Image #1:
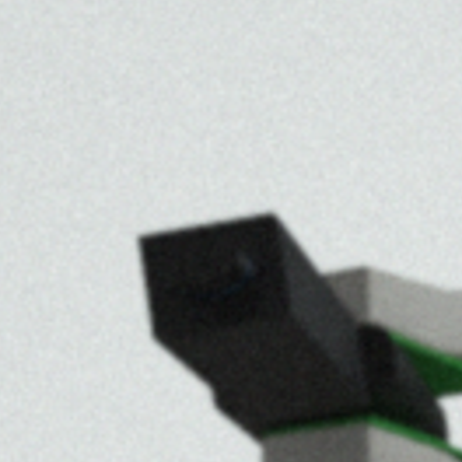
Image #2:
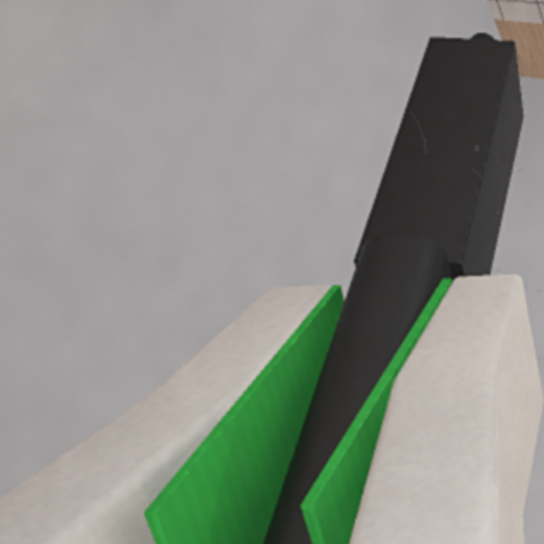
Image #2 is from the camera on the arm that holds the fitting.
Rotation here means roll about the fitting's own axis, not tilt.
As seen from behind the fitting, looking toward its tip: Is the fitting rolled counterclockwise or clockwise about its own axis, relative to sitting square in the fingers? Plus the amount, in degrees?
Clockwise, 9°
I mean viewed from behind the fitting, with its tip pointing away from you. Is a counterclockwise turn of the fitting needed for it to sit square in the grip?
Yes
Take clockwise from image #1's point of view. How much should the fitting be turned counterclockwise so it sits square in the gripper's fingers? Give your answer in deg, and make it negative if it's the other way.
-9
